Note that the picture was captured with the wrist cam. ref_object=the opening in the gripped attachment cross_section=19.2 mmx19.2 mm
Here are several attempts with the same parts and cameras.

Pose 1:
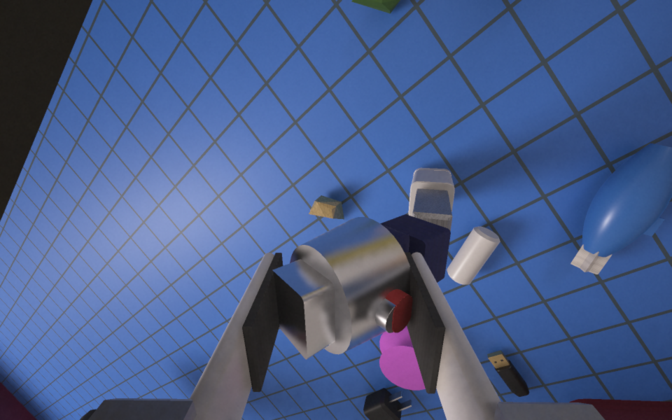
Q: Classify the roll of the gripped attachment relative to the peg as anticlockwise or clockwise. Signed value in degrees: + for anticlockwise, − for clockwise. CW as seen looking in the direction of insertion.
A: 0

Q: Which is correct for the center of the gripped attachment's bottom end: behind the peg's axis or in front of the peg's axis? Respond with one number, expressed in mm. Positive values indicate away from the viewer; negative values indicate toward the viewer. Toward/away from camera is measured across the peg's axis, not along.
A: -0.3

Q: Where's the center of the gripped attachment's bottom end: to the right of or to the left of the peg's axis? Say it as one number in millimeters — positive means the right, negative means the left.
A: -2.7

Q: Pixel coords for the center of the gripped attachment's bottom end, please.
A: (423, 245)

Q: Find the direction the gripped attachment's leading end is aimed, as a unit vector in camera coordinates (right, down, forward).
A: [0.78, -0.23, 0.58]

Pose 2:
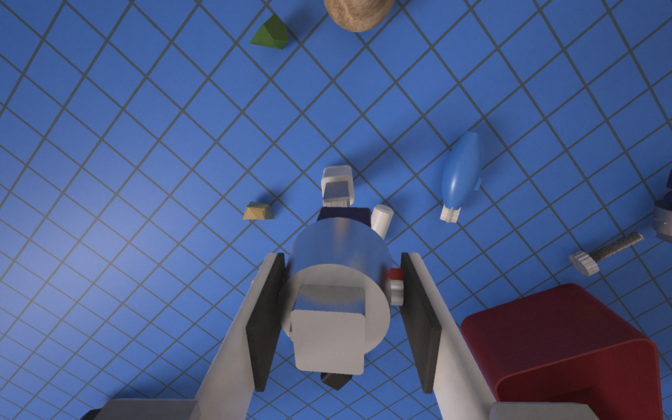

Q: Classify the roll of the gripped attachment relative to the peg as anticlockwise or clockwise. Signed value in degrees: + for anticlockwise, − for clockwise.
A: -5

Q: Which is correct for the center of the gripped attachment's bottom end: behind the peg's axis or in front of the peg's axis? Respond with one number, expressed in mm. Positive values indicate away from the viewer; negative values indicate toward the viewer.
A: -10.8

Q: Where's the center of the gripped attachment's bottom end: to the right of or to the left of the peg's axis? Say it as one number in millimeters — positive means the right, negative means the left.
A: +4.8

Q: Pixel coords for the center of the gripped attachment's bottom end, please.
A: (345, 229)

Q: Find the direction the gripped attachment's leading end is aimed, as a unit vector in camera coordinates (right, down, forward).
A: [0.10, -0.39, 0.92]

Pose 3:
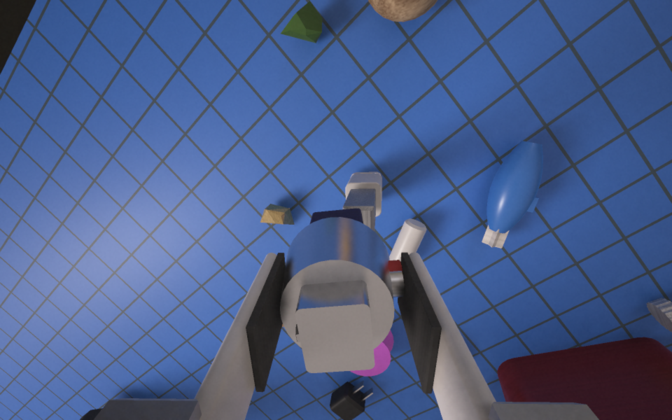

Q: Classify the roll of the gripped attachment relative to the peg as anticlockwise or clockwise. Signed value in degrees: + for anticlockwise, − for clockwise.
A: +3

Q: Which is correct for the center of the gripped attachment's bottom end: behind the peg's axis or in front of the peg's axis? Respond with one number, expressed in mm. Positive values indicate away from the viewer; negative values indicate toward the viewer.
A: -2.3

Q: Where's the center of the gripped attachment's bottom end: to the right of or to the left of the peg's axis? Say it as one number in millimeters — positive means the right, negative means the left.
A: -8.1

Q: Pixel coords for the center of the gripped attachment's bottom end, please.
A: (338, 232)

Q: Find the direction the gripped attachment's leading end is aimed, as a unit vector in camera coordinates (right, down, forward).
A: [0.02, -0.35, 0.94]

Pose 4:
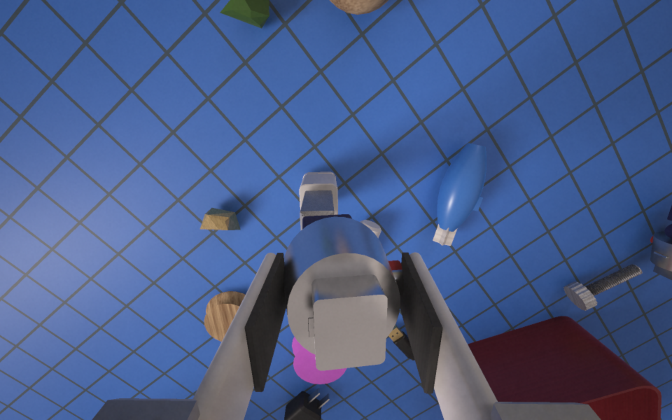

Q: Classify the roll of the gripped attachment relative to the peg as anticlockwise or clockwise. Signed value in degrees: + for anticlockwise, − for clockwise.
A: 0

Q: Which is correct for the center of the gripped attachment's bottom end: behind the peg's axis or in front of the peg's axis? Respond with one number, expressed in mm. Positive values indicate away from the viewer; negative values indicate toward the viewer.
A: -0.2

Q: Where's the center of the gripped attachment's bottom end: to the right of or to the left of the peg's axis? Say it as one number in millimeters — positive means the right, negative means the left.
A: +4.9

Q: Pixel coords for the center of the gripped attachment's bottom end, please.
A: (327, 237)

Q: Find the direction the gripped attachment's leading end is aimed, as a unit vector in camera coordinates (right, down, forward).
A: [-0.12, -0.28, 0.95]

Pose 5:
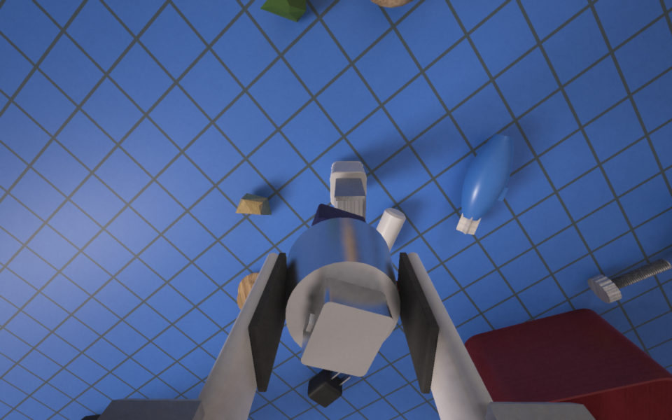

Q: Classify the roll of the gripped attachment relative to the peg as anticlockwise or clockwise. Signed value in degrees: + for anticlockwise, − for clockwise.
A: -21

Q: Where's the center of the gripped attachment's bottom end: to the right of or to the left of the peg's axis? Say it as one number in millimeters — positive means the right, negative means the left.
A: -8.1

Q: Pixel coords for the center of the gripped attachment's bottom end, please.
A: (334, 231)

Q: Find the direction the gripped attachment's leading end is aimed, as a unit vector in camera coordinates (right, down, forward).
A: [-0.05, -0.36, 0.93]

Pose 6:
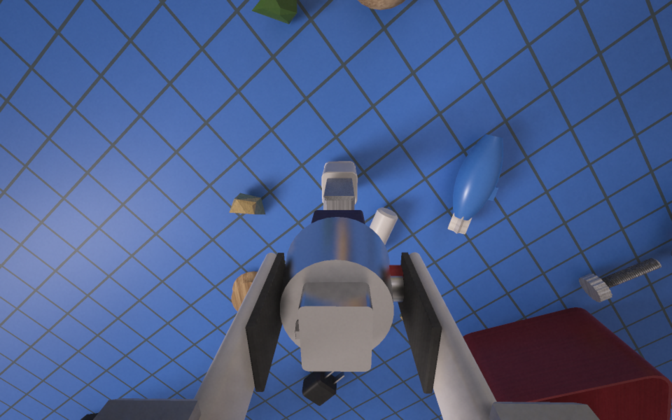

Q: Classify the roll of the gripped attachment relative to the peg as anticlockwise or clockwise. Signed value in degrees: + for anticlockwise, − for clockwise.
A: 0

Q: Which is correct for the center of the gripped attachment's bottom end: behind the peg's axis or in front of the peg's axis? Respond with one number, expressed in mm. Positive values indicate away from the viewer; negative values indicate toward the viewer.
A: 0.0

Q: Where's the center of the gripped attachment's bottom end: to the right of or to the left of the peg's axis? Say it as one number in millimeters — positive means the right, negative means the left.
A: 0.0

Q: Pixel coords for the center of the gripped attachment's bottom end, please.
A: (338, 232)

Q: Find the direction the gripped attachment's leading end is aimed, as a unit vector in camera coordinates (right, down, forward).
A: [0.02, -0.35, 0.94]

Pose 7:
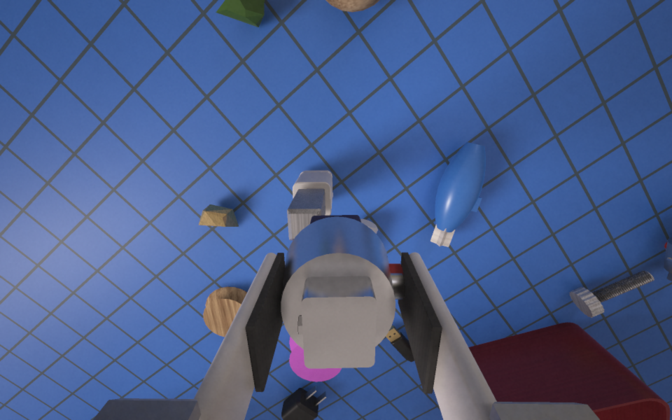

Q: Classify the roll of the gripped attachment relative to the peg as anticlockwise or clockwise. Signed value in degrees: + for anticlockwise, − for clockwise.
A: 0

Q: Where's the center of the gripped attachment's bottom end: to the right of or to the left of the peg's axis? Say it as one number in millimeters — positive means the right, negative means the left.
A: +16.3

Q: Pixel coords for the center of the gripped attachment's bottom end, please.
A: (335, 237)

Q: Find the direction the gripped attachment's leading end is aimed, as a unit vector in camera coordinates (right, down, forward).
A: [-0.01, -0.28, 0.96]

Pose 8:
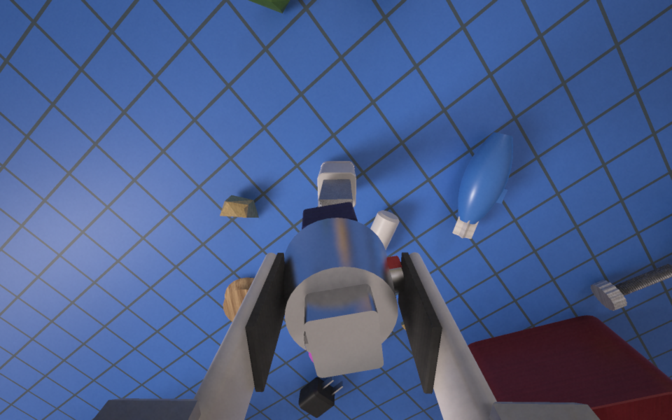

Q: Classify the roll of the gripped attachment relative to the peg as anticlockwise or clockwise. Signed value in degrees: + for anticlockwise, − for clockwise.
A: +8

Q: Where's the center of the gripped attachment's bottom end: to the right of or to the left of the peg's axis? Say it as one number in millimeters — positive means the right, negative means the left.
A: -1.9

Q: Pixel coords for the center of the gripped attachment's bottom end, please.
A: (331, 227)

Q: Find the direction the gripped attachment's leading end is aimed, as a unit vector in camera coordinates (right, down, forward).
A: [-0.08, -0.42, 0.91]
